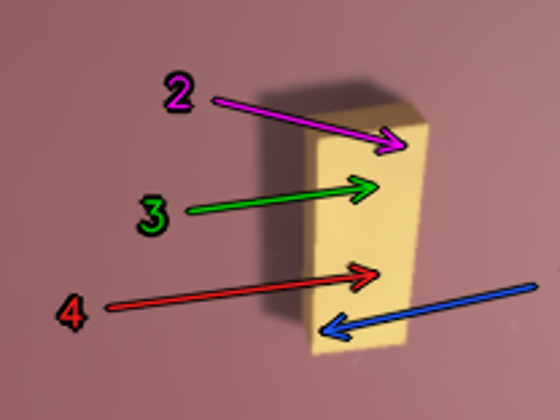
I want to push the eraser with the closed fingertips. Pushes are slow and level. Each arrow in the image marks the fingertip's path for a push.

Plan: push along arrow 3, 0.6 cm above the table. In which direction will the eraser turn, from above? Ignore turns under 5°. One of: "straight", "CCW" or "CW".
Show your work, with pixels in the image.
The push goes from [189, 211] to [374, 186].
In the image, it goes mostly right.
The center of mass is at [358, 236].
The push's line passes above the center of mass.
Pushing right, above the center of mass, turns it clockwise.
Answer: CW
